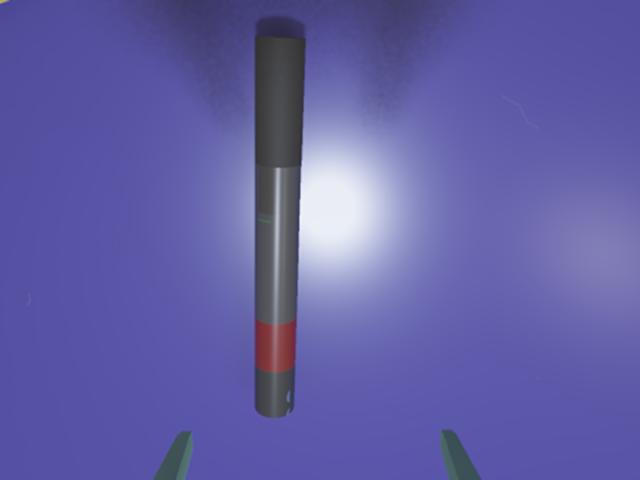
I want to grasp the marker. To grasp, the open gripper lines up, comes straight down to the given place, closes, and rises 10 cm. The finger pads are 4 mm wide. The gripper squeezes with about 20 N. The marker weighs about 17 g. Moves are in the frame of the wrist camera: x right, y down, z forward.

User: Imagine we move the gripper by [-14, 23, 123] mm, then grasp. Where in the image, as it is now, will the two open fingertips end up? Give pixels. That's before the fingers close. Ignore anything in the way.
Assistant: [225, 388] and [338, 387]

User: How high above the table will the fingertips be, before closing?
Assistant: 8 mm

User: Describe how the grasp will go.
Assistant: It's held firmly, and lifts cleanly.

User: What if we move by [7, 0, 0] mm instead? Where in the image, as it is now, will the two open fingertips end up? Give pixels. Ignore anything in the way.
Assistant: [232, 438] and [480, 437]

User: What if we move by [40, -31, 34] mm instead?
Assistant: [391, 261] and [576, 260]

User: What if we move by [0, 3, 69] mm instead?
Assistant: [243, 369] and [392, 368]

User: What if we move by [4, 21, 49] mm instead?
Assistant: [247, 455] and [415, 453]

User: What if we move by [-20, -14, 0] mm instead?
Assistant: [81, 363] and [329, 361]
